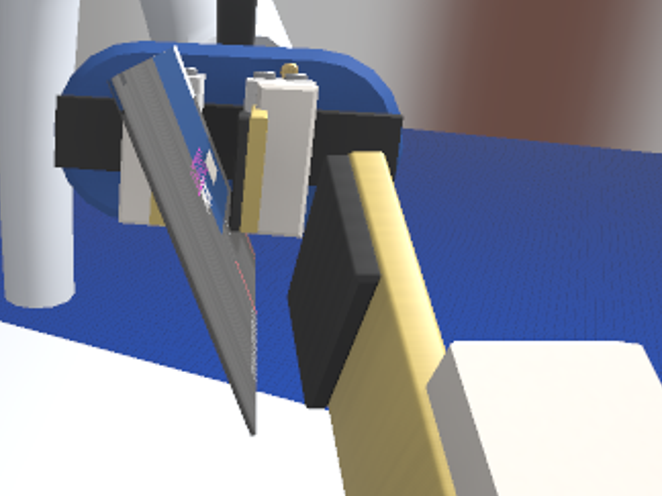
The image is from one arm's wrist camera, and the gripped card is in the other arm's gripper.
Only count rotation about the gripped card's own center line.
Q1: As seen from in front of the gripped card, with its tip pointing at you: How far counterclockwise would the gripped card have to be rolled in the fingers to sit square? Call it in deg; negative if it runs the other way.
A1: -24.7
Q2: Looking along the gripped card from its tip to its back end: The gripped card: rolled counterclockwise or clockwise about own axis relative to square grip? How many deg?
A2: 24.7° counterclockwise
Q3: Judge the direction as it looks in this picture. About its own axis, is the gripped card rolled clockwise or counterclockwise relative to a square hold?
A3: counterclockwise
